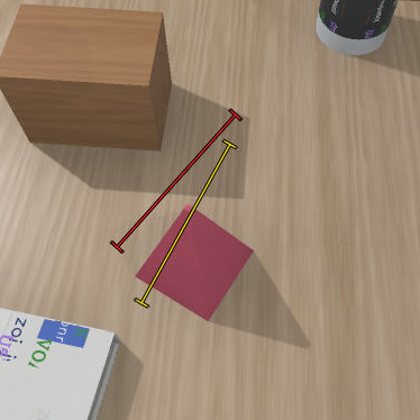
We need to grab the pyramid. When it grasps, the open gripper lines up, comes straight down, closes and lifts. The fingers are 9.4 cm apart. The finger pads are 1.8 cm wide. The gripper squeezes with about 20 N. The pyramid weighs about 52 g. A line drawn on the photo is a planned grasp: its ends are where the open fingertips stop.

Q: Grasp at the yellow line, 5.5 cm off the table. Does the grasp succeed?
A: Yes
